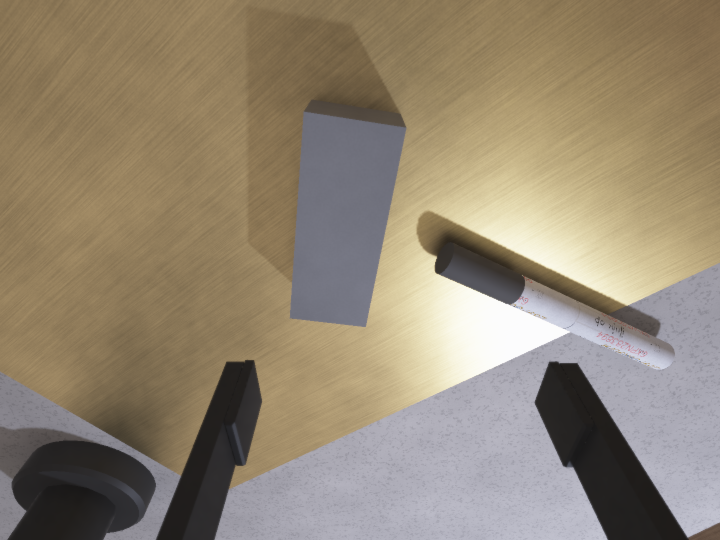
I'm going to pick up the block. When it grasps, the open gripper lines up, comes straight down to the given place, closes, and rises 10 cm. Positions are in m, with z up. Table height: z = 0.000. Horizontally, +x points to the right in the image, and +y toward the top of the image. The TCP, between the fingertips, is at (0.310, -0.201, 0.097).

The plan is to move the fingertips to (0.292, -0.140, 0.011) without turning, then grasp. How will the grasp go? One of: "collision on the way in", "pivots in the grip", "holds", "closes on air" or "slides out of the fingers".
closes on air

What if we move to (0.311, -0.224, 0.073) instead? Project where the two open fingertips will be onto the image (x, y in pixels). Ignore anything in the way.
(286, 370) and (497, 371)

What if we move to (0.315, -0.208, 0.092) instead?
(284, 383) and (543, 385)
